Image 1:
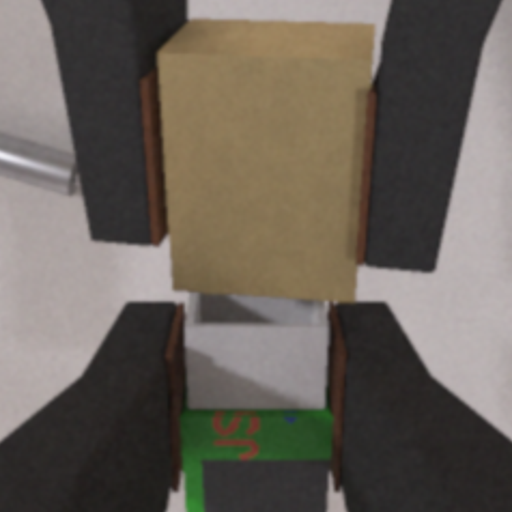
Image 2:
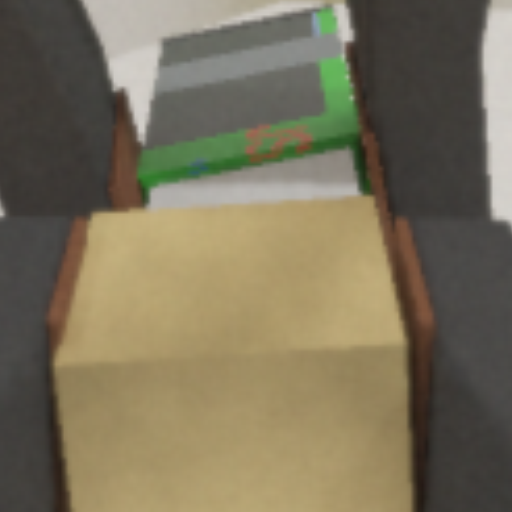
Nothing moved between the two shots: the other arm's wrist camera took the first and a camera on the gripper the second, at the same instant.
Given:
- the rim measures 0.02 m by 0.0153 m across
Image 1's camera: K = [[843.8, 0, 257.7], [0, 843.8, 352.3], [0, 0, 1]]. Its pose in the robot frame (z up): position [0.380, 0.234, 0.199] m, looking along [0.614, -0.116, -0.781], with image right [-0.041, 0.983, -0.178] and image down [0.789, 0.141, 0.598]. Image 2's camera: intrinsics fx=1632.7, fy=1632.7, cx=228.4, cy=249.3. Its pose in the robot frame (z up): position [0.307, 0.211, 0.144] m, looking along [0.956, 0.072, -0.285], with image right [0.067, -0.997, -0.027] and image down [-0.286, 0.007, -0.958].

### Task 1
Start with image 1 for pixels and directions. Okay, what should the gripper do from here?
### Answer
Roll the gripped cover 8° counterclockwise, as seen from its back end. Shift the gripped cover 2 mm left and 2 mm farther from the camera. Then push it straight on.
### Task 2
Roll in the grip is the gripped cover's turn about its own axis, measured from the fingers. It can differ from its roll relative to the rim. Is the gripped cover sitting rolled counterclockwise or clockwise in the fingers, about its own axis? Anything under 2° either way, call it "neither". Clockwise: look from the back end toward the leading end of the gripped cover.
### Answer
Counterclockwise
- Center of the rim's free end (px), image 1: (256, 300)
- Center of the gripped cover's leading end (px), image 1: (271, 265)
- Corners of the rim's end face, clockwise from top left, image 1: (191, 276), (321, 276), (328, 327), (184, 327)
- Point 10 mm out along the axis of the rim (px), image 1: (256, 238)
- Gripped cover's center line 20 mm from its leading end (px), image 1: (273, 123)
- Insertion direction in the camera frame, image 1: [0.00, 0.84, 0.54]
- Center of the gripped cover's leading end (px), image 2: (240, 306)
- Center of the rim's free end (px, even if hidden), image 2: (267, 293)
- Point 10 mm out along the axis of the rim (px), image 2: (269, 338)
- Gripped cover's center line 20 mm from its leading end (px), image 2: (239, 410)
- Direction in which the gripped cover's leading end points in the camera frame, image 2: [0.01, -0.36, 0.93]
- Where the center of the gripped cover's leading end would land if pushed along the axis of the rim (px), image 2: (240, 276)
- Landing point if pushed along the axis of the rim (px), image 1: (271, 308)
